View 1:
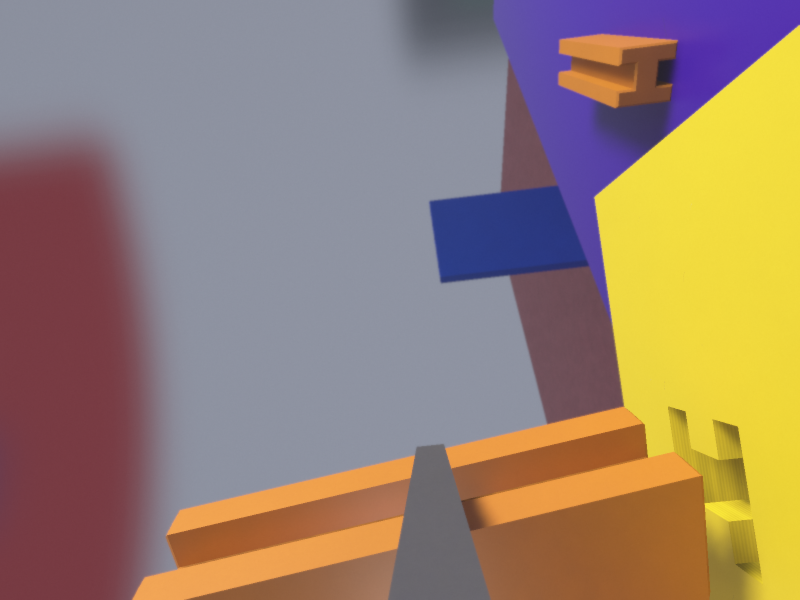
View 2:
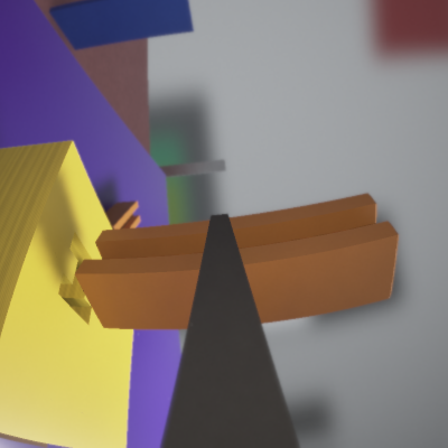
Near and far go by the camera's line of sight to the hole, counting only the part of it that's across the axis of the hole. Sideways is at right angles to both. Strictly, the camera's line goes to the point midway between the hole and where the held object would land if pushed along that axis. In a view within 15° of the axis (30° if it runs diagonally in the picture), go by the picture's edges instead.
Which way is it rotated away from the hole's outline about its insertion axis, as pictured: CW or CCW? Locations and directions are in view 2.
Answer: CW

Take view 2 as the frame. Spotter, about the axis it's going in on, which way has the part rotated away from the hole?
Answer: Clockwise

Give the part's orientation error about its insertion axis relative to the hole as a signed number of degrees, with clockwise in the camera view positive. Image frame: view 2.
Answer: 19°

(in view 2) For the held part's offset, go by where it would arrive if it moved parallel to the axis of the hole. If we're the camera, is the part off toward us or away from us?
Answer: toward us

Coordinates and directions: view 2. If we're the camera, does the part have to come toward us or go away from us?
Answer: away from us

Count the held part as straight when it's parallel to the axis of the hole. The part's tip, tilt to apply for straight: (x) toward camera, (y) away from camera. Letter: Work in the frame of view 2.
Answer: x

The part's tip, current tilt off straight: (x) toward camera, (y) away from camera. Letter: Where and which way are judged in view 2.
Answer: y

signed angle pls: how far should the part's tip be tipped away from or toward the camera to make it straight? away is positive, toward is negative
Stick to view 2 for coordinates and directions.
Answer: -7°
